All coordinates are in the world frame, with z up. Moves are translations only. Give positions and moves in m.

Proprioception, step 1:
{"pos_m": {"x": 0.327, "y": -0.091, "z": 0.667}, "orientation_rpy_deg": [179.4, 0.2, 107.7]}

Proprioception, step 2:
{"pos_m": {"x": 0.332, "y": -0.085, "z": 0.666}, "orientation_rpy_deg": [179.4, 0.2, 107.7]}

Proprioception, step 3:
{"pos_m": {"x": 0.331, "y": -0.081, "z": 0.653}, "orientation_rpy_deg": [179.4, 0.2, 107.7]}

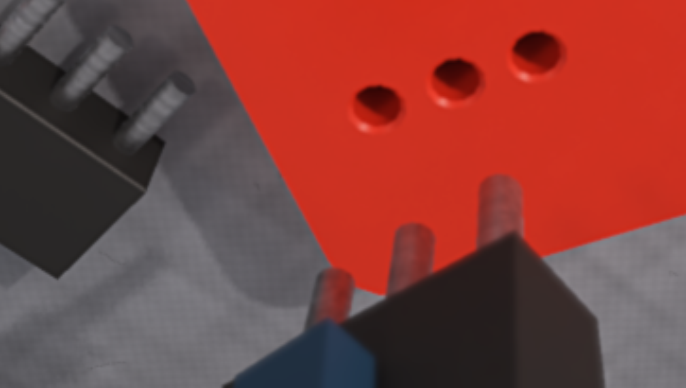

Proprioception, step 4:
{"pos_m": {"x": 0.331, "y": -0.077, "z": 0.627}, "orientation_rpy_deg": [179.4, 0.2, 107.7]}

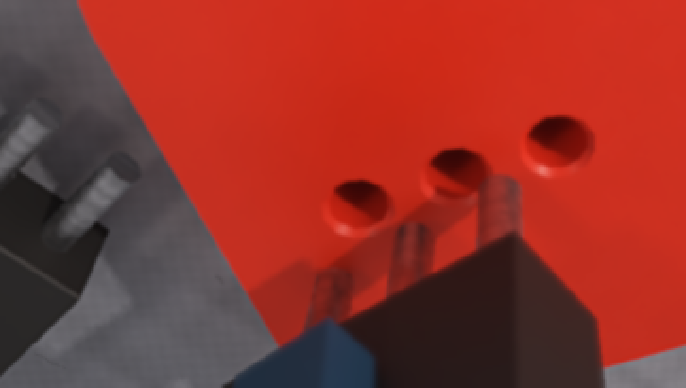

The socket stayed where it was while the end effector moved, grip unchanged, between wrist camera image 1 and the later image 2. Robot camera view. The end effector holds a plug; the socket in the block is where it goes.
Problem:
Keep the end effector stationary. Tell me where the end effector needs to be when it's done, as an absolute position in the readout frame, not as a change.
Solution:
{"x": 0.331, "y": -0.077, "z": 0.627}
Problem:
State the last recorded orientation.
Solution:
[179.4, 0.2, 107.7]
